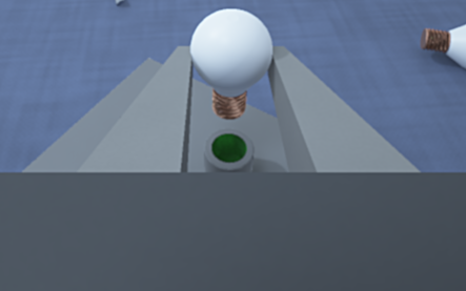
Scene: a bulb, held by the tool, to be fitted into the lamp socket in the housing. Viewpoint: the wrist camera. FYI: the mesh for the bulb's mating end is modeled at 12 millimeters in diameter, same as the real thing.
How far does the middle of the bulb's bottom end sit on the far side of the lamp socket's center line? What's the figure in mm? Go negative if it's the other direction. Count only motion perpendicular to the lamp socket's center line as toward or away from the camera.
5.0
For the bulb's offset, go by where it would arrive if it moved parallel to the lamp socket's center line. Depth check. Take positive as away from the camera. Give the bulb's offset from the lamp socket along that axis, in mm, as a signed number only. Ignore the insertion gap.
+5.0
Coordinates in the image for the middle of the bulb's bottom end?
(229, 107)
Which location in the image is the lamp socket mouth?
(229, 147)
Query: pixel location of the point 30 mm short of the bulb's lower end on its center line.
(231, 43)
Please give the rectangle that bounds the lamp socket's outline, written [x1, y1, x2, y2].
[211, 133, 247, 163]
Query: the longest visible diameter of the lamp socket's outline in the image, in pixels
36 px
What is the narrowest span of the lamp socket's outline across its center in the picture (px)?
30 px
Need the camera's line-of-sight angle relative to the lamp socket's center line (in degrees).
37°
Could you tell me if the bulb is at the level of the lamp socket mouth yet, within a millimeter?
no
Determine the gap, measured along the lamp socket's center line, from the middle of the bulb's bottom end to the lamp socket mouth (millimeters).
16.1 mm
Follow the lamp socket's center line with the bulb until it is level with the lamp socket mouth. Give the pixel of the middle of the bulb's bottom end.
(227, 136)
